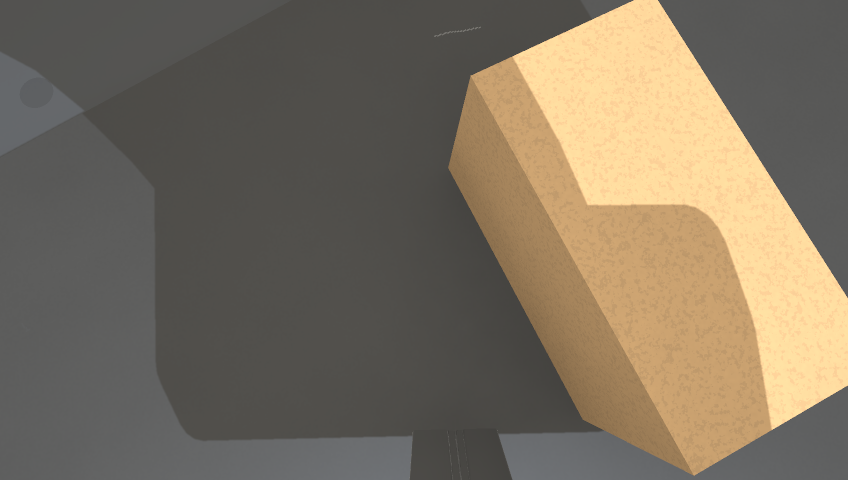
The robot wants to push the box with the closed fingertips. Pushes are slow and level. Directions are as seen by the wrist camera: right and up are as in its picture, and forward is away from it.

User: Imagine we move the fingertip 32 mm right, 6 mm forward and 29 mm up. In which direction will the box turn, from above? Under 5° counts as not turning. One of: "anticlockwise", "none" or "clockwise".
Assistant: anticlockwise

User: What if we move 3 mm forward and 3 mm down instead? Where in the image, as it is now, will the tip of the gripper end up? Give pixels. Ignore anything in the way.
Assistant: [453, 457]

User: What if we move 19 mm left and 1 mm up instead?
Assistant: [370, 444]
